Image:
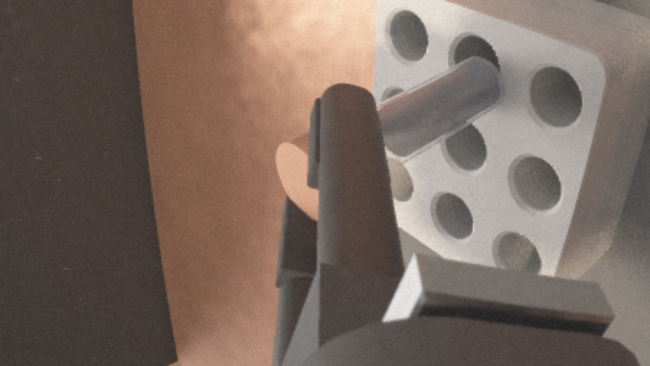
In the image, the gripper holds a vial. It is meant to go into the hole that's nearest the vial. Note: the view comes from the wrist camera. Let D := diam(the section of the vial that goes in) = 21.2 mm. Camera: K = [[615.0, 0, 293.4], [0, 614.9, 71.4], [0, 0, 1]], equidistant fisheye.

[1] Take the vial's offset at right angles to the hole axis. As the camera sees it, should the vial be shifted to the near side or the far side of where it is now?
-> the far side
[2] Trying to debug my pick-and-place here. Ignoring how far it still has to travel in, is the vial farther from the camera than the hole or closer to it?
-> Closer
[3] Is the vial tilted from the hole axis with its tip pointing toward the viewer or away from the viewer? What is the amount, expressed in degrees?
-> Toward, 3 degrees
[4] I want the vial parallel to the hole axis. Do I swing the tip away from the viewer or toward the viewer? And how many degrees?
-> Away, 3 degrees
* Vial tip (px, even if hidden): (483, 82)
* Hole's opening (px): (473, 64)
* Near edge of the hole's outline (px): (493, 56)
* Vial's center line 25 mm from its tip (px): (440, 106)
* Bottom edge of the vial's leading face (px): (494, 105)
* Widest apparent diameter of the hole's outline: 58 px
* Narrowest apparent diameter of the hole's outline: 43 px
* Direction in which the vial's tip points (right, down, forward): [0.80, -0.33, 0.50]
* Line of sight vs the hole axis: 42 degrees
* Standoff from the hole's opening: 1.0 mm
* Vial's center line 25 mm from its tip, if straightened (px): (440, 100)
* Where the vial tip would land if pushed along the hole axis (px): (485, 81)
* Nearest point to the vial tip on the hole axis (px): (471, 65)
